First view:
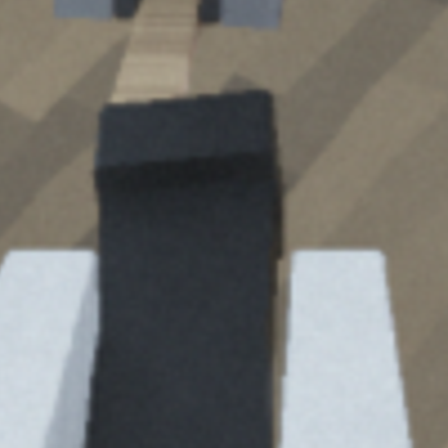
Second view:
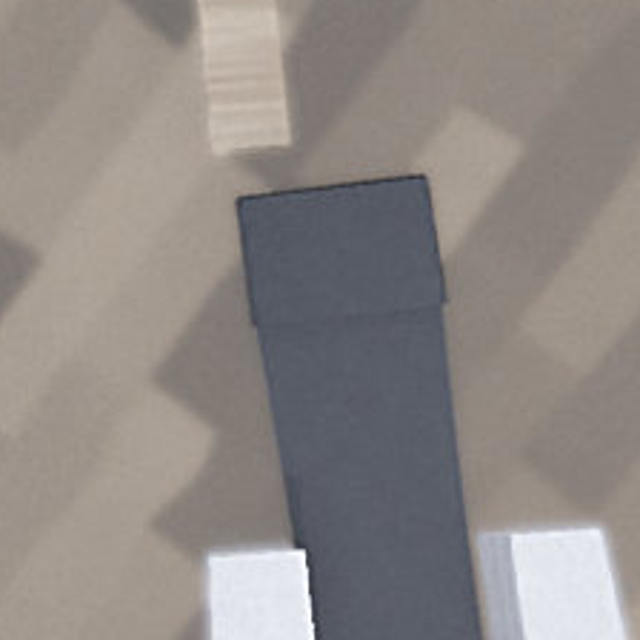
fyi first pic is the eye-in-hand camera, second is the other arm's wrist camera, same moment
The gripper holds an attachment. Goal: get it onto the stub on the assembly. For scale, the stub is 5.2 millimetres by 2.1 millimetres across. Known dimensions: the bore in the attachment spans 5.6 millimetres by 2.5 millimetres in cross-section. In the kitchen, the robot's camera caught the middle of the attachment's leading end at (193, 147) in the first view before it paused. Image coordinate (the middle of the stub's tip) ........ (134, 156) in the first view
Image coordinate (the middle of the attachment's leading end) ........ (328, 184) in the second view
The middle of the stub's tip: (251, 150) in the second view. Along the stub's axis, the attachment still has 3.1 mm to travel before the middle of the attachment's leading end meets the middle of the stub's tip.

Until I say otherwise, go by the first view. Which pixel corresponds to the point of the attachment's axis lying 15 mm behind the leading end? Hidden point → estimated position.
(187, 275)
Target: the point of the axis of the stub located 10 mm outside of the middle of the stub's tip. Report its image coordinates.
(119, 215)
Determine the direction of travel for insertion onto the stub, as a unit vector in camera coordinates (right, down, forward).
[0.00, -0.30, 0.95]
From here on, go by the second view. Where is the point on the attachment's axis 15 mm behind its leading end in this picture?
(362, 420)
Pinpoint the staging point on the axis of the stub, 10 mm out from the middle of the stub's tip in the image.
(267, 300)
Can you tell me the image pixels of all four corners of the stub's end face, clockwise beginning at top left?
(213, 149), (291, 144), (289, 151), (212, 156)
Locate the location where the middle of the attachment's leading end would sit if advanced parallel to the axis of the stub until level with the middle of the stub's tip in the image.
(322, 138)
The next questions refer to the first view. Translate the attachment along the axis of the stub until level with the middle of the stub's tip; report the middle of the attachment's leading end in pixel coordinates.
(196, 131)
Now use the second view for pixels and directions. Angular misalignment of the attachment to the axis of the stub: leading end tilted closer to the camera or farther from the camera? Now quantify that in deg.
10.7 deg closer
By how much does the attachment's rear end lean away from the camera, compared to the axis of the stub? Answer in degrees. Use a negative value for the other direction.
+10.7
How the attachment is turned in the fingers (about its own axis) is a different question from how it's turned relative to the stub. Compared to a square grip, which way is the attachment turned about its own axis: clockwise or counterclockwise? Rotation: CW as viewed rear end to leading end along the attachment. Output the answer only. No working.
counterclockwise
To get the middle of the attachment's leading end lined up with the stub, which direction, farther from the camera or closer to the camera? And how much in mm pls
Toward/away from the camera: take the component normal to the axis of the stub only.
1.6 mm farther
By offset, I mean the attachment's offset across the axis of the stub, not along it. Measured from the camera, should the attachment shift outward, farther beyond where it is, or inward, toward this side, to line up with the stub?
Outward
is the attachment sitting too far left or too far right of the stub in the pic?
too far right
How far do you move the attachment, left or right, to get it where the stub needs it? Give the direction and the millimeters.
4.8 mm left
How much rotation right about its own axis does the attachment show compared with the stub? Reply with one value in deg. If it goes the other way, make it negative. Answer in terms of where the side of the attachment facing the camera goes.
-5.9
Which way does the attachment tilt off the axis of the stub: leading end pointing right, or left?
left
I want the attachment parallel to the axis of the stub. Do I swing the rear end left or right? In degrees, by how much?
1.7 deg left
